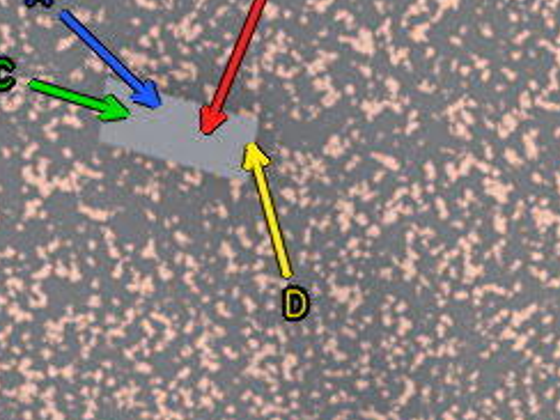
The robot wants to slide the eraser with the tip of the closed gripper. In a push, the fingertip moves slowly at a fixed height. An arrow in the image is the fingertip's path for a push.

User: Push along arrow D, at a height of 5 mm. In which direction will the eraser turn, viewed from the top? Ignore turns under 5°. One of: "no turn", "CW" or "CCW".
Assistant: CCW
